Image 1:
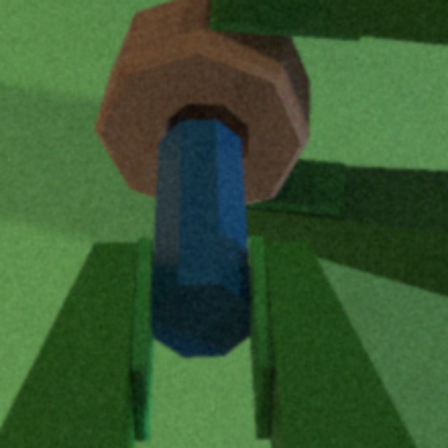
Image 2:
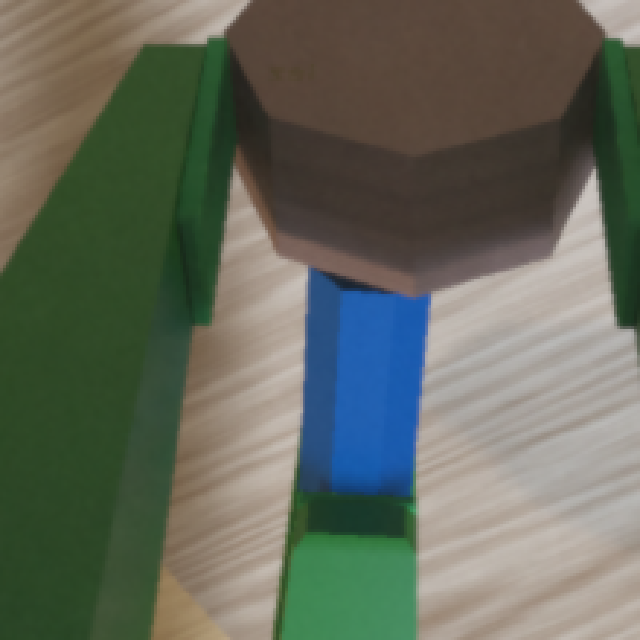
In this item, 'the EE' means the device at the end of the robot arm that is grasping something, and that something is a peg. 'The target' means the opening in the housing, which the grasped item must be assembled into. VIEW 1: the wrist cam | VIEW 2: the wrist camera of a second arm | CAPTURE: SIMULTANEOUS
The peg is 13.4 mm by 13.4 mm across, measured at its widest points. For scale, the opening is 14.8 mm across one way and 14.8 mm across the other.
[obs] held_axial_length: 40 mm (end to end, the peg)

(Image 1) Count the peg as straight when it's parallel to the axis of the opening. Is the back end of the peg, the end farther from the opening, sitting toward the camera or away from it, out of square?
Toward the camera
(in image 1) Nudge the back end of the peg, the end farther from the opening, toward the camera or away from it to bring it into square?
Away from it
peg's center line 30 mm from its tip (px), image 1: (201, 275)
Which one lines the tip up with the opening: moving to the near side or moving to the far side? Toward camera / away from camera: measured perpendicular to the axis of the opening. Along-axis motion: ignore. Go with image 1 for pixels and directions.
far side
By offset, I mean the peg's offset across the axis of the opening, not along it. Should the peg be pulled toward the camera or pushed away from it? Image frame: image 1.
pushed
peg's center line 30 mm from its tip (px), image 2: (358, 451)
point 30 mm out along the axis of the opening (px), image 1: (188, 258)
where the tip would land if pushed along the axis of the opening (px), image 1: (205, 118)
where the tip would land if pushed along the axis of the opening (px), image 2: (370, 183)
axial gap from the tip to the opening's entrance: 10.1 mm
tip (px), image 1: (200, 154)
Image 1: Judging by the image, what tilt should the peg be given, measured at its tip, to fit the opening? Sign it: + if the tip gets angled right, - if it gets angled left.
5°
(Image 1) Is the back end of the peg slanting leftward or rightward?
It slants rightward.
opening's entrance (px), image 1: (205, 139)
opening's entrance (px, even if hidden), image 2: (413, 182)
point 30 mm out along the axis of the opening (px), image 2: (412, 376)
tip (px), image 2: (372, 252)
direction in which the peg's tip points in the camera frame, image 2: [0.07, -0.86, -0.51]
